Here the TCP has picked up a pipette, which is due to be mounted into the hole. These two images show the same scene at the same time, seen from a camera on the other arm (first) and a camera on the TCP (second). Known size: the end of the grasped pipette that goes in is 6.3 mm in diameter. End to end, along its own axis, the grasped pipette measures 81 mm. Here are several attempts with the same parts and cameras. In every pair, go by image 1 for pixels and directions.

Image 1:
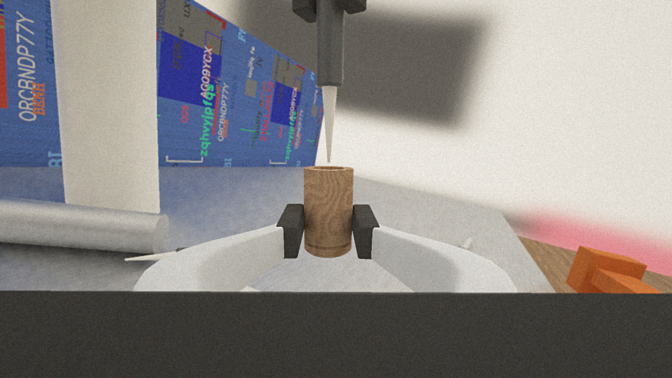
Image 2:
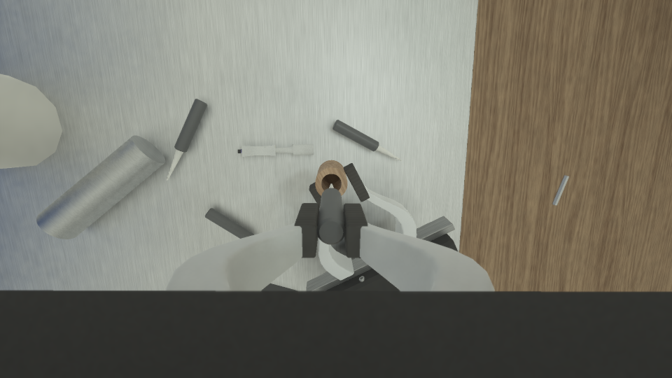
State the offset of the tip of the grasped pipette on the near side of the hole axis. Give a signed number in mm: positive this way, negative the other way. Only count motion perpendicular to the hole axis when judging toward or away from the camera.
0.0

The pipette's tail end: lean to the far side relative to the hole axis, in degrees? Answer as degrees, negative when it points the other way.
0

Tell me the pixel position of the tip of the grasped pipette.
(328,162)

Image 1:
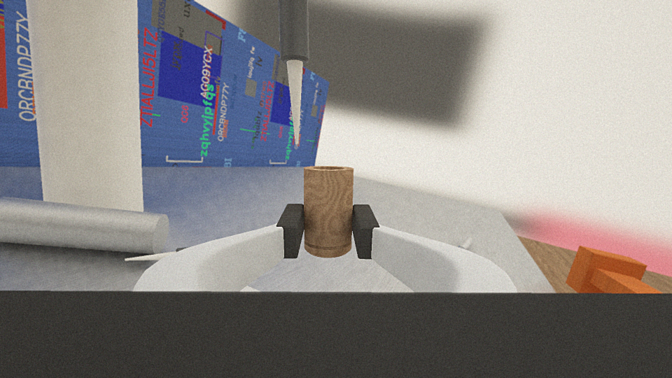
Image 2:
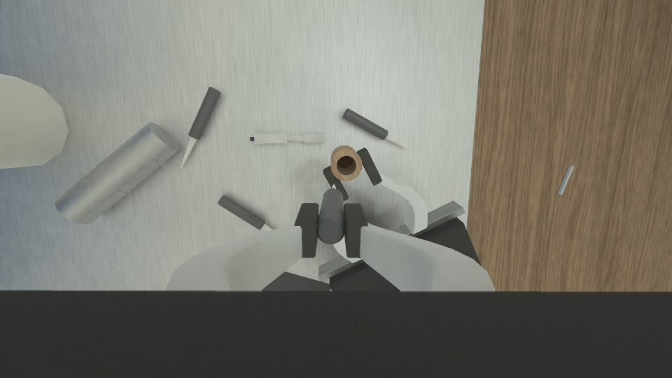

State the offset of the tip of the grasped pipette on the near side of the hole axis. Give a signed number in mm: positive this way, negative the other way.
5.3

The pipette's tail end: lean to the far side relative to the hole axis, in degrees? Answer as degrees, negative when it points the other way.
1

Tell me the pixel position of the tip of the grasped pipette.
(296,143)
